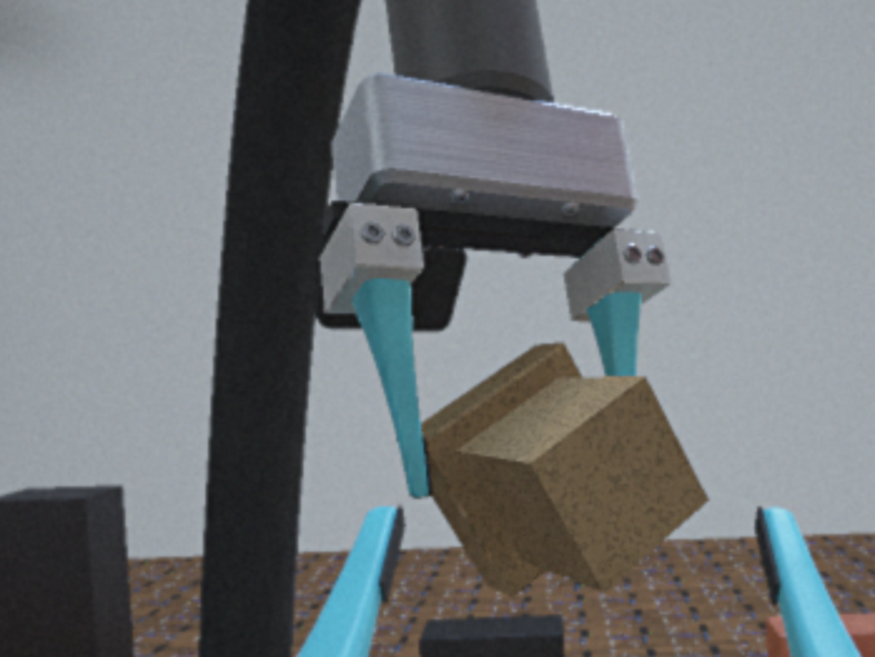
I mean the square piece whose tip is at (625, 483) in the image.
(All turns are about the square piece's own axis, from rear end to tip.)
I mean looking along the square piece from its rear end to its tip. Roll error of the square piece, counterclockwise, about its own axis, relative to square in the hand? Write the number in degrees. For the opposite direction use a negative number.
-32
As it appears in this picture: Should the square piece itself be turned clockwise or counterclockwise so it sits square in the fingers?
clockwise
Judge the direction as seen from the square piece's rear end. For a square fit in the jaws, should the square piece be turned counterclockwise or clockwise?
counterclockwise
